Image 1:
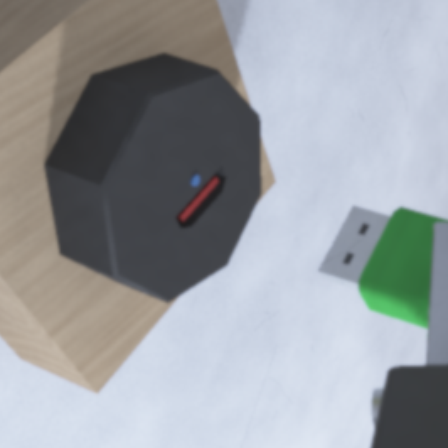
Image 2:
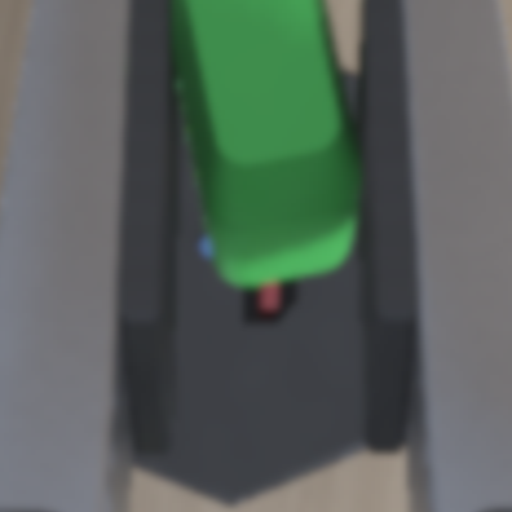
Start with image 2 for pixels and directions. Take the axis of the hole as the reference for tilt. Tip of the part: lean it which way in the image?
Left

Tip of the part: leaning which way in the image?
Right

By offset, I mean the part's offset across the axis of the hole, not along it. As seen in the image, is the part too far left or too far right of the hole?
Too far left

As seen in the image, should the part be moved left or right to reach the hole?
Right

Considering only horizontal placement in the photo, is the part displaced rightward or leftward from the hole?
It's displaced leftward.

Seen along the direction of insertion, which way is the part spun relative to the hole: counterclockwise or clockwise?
It's spun counterclockwise.

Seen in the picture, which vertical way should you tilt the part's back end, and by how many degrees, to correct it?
Down, 2°

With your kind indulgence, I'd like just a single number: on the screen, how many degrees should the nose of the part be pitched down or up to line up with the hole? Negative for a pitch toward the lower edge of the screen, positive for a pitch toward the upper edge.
+2°

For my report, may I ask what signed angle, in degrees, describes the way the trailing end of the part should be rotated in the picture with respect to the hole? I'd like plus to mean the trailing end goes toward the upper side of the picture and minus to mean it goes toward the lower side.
-2°
